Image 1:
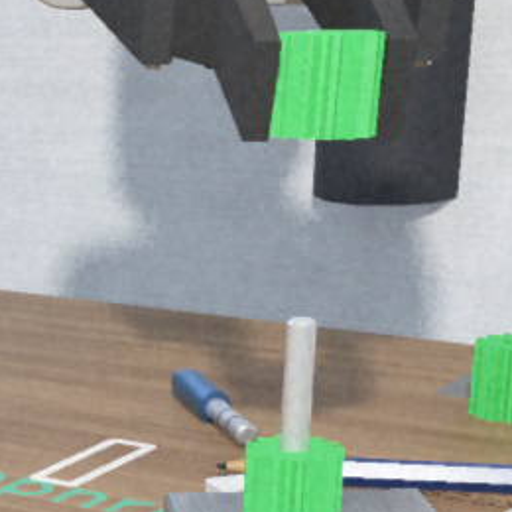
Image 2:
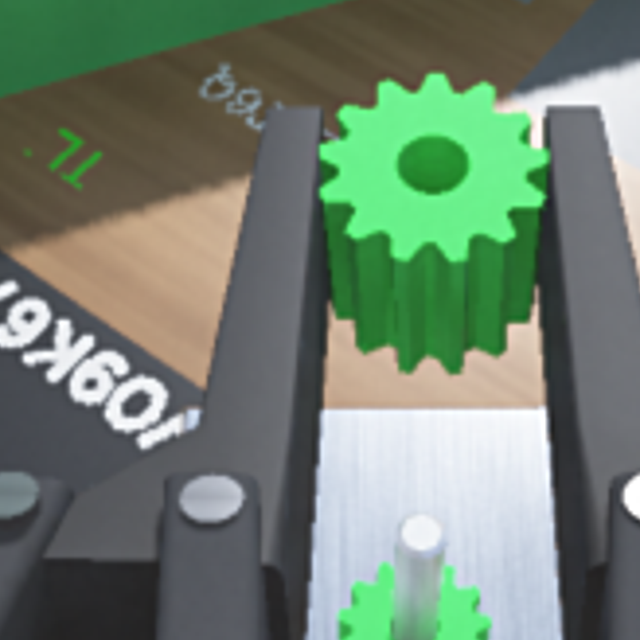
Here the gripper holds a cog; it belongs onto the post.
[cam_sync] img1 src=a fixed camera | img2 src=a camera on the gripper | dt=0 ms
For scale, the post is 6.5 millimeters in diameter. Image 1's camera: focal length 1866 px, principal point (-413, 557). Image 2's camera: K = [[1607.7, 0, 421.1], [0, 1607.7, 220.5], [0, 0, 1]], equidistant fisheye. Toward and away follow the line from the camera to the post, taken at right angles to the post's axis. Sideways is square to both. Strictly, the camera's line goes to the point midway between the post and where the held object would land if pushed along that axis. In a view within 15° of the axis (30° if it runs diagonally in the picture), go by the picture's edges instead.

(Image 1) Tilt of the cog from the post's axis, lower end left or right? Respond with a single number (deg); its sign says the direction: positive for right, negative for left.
-2
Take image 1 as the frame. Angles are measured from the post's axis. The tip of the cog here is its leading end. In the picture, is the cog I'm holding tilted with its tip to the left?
Yes
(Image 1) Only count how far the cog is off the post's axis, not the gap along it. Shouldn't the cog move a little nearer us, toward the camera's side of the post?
No
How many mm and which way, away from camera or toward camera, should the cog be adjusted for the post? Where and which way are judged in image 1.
8.1 mm away from the camera.
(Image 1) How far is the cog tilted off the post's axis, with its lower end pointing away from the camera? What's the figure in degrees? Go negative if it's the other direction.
-3
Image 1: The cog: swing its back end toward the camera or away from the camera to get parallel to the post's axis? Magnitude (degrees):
toward, 3°
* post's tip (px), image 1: (301, 319)
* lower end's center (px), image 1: (320, 135)
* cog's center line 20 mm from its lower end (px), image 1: (329, 40)
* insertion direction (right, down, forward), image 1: [0.07, 0.94, 0.34]
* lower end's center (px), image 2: (433, 285)
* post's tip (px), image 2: (421, 532)
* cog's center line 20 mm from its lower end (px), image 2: (433, 175)
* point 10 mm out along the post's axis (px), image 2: (424, 496)
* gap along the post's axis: 43.0 mm
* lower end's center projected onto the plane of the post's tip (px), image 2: (420, 475)
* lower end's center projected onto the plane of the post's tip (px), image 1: (308, 327)
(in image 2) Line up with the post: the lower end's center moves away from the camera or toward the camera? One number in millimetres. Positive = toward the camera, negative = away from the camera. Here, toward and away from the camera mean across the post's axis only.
8.2
